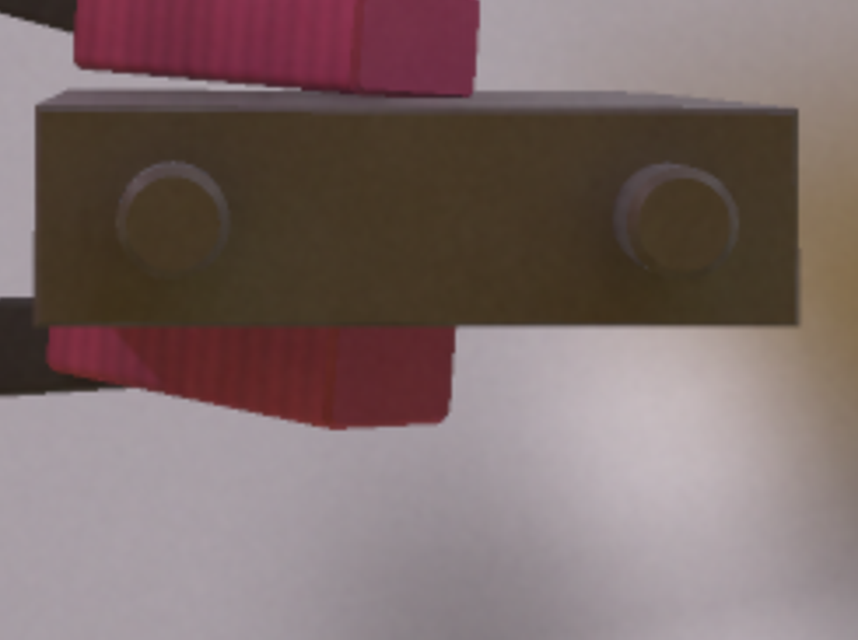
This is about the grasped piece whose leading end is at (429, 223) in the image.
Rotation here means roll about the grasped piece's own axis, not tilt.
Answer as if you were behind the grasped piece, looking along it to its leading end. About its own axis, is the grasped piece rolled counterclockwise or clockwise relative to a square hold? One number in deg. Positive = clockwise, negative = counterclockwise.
4
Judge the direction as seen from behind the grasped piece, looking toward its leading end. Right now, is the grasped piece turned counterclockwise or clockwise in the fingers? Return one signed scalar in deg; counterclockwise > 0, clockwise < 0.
-4
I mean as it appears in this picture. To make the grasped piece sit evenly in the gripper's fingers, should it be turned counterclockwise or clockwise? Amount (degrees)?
4° clockwise
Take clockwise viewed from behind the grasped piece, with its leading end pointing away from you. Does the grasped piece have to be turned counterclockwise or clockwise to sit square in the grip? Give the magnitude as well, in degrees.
4° counterclockwise
